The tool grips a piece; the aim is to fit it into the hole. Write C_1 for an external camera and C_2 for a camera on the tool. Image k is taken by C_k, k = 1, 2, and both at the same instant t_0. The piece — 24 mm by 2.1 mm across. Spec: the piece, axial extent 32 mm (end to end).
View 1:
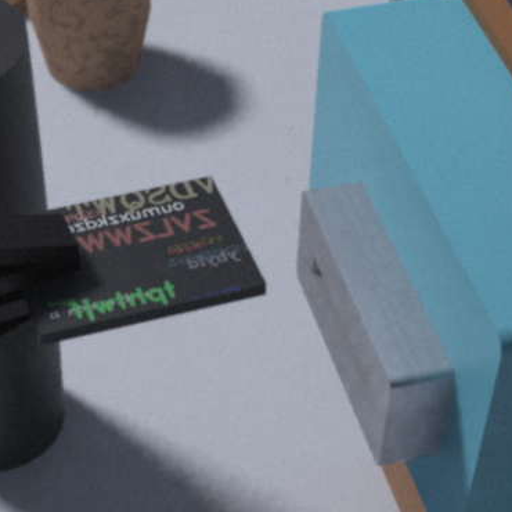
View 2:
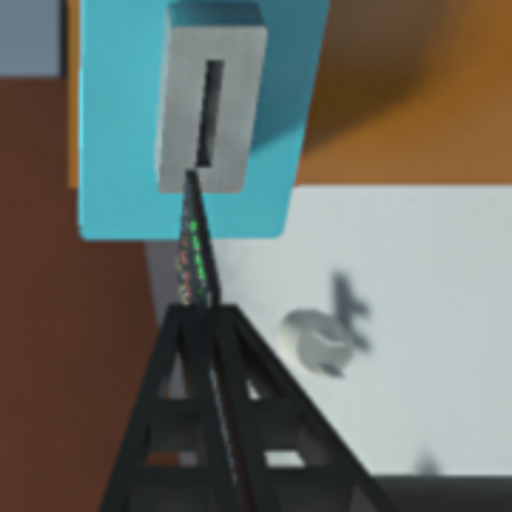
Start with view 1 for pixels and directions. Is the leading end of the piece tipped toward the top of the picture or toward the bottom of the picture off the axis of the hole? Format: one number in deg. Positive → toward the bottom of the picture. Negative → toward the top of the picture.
-3
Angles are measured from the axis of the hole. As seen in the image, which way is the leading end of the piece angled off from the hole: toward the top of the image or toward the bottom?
top
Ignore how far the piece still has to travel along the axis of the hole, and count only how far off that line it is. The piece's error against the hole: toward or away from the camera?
Away
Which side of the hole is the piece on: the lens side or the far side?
the far side
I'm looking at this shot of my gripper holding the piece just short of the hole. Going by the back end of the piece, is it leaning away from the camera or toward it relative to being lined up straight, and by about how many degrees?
Toward the camera, 3°
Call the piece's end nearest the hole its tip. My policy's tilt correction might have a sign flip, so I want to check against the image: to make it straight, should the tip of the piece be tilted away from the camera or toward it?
The tip should be tilted toward the camera.
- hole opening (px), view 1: (339, 324)
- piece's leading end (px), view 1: (238, 233)
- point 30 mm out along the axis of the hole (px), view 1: (126, 362)
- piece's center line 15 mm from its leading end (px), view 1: (137, 255)
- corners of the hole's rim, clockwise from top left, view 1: (313, 255), (368, 382), (366, 398), (311, 271)
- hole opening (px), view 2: (209, 115)
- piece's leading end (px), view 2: (186, 219)
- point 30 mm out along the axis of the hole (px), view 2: (234, 229)
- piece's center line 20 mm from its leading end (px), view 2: (199, 294)
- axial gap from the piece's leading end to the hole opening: 9.9 mm
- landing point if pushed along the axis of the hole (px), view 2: (180, 184)
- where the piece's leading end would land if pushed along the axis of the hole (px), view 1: (305, 221)
